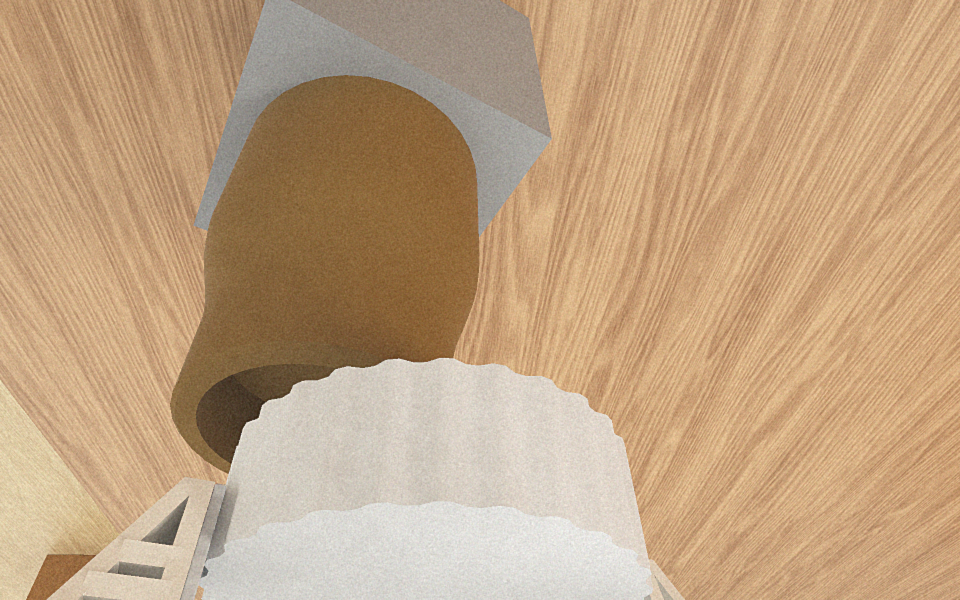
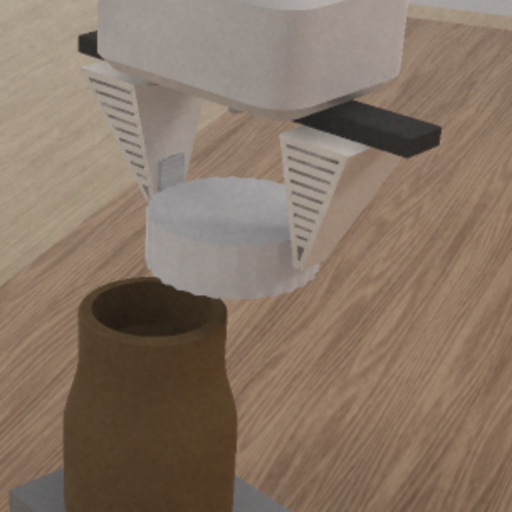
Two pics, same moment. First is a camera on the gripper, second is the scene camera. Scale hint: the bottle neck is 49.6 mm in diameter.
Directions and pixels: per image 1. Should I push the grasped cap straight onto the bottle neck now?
No. Shift the grasped cap 20.0 mm left and 16.3 mm away from the camera. Then push it straight on.
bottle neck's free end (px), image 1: (314, 434)
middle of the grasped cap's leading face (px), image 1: (434, 478)
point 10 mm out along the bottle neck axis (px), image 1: (304, 485)
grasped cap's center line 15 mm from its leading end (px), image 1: (430, 582)
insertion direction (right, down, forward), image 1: [-0.02, -0.71, 0.70]
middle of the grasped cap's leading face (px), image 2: (232, 260)
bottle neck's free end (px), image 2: (152, 308)
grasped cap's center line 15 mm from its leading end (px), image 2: (234, 217)
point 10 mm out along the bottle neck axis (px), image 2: (153, 280)
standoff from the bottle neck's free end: 15.8 mm
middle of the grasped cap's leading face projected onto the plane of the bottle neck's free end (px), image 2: (229, 304)
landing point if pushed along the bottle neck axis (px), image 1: (437, 392)

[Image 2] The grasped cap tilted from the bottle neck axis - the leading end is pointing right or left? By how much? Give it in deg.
0.0°
